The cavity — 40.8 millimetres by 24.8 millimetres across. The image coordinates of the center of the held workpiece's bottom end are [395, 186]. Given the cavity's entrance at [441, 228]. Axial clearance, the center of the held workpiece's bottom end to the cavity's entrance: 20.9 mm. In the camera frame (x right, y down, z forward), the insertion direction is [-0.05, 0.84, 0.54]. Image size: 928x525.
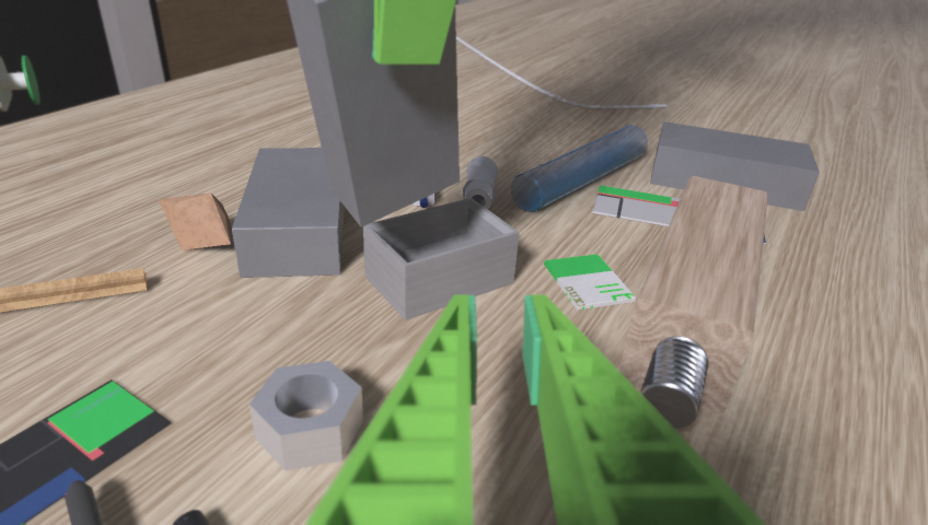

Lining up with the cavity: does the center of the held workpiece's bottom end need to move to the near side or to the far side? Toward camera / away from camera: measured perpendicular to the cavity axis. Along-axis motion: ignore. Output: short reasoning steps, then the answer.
Tip at [395, 186], cavity at [441, 228]
Gap along the axis ≈ 20.9 mm
Pushed straight in, it lands at [395, 239]
Its miss has a component of 12.0 px to the near side
Scale that way ≈ 1.39 px/mm
Offset = 12.0 / 1.39 = 8.6 mm
Answer: Far side
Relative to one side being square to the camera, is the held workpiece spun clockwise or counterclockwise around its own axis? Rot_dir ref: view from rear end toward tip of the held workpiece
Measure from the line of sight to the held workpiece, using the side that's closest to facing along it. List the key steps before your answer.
Across its tip, its midline runs from [345, 208] to [442, 165]
Square to the camera, that would run from [339, 192] to [450, 179]
So it's rolled about 25° counterclockwise
Answer: Counterclockwise
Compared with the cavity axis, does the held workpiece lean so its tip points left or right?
Right
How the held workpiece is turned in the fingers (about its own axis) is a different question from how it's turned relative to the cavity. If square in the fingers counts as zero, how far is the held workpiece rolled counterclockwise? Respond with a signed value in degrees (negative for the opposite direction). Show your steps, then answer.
Across its tip, its midline runs from [345, 208] to [442, 165]
Square in the fingers, that would run from [343, 205] to [444, 167]
So it's rolled about 5° counterclockwise
Answer: +5
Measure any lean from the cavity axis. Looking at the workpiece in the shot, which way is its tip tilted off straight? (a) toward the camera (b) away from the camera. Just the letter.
b
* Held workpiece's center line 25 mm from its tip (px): [388, 126]
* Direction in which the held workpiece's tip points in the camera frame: [0.01, 0.65, 0.76]
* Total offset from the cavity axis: 18.4 mm
